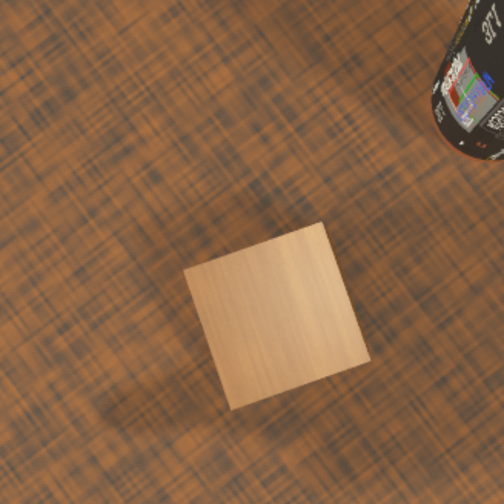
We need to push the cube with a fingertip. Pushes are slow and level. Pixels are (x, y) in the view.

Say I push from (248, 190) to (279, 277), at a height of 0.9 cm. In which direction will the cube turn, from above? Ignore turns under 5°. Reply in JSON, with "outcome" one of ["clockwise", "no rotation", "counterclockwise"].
{"outcome": "no rotation"}
